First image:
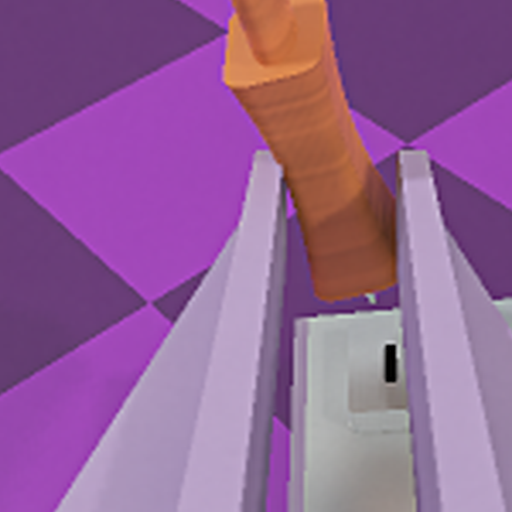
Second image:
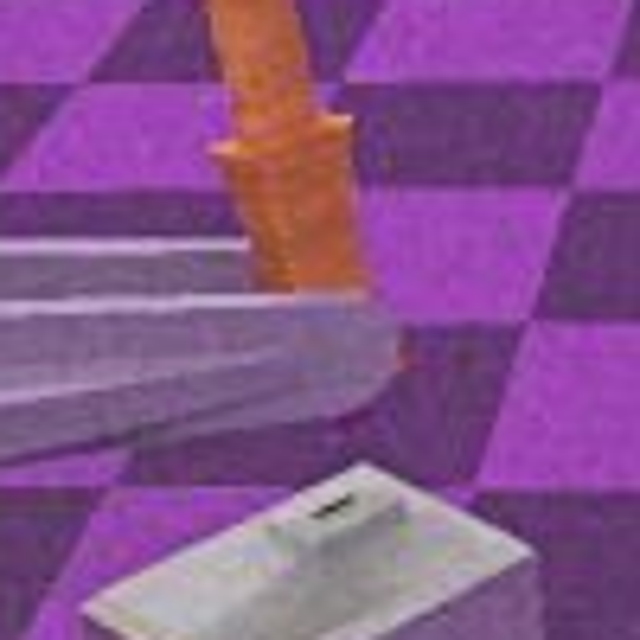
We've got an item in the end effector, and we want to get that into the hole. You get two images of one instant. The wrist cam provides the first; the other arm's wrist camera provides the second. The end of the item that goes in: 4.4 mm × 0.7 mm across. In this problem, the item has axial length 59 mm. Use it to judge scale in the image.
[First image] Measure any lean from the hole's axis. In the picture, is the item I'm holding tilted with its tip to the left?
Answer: No
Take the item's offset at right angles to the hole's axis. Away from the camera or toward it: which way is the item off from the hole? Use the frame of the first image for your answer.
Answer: away
